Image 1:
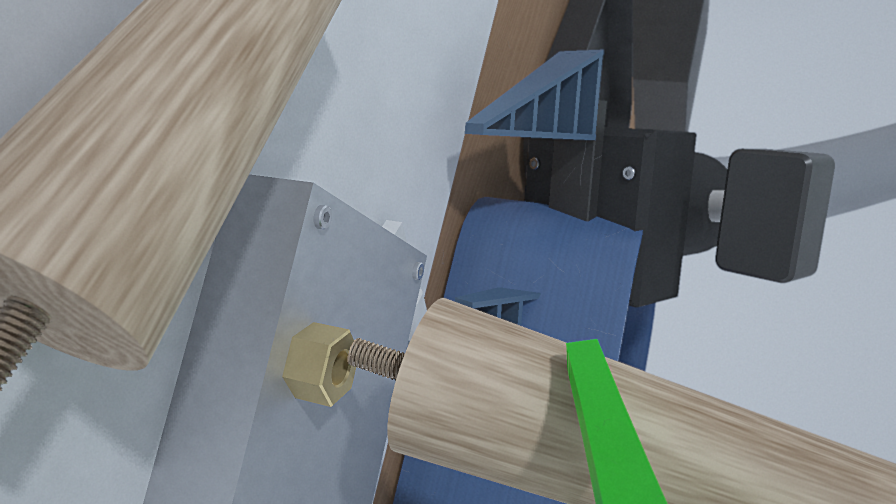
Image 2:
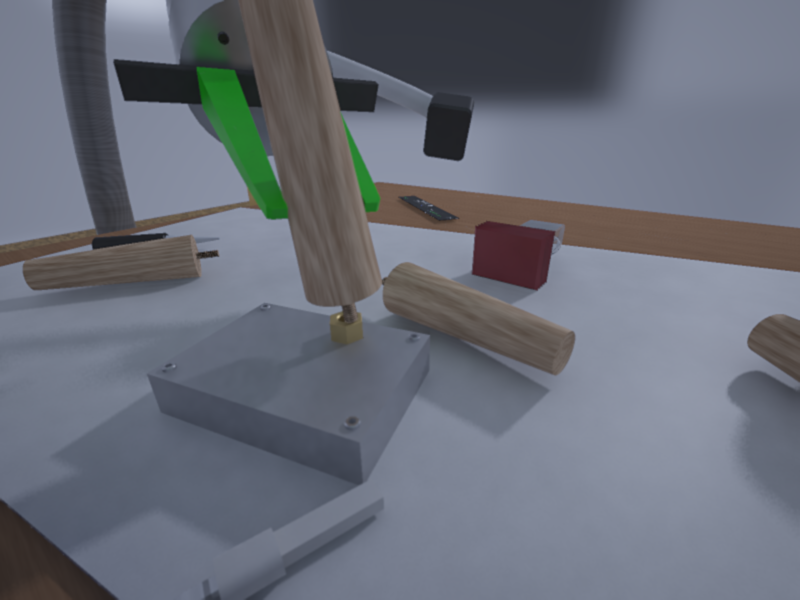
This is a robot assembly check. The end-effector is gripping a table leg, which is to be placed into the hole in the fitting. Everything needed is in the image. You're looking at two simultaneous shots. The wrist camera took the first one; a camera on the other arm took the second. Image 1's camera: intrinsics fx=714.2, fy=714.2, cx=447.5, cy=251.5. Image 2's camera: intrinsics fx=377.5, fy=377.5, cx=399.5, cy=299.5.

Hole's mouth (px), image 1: x=341, y=368
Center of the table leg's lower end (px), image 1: x=353, y=351
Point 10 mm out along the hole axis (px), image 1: x=386, y=378
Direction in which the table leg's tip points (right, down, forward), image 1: [-0.93, -0.26, 0.27]
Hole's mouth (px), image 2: x=345, y=317
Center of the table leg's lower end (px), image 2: x=351, y=319
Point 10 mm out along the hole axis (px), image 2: x=344, y=296
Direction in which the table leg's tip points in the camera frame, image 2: [0.14, 0.87, 0.47]
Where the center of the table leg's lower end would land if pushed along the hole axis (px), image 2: x=351, y=320
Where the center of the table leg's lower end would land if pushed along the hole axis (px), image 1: x=350, y=350
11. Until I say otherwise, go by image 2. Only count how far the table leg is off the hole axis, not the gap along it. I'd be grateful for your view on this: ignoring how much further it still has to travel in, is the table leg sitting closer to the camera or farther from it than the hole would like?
closer
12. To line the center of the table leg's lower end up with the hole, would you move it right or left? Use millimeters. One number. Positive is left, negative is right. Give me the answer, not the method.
2
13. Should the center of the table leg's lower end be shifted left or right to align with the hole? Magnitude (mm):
Left, 2 mm
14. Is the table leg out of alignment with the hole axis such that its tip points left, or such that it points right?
Right
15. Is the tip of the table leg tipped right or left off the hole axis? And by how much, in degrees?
Right, 8 degrees
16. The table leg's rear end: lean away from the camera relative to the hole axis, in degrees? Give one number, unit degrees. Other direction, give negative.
-2
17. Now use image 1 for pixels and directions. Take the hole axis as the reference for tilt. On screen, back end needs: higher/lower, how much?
Higher, 6°
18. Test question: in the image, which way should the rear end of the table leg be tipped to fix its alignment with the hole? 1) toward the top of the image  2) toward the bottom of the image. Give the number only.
1
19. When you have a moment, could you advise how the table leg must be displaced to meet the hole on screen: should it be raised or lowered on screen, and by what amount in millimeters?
Lowered, 4 mm
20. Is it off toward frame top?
Yes
